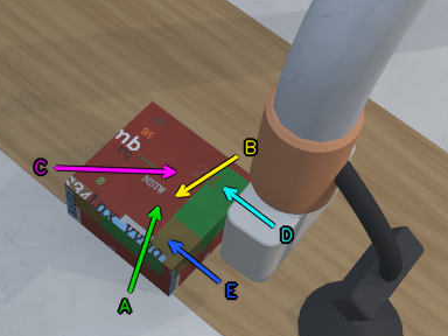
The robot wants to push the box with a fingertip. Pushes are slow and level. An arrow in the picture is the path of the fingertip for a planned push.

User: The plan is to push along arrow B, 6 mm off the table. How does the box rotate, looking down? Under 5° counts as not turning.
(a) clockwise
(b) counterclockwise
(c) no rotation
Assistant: c
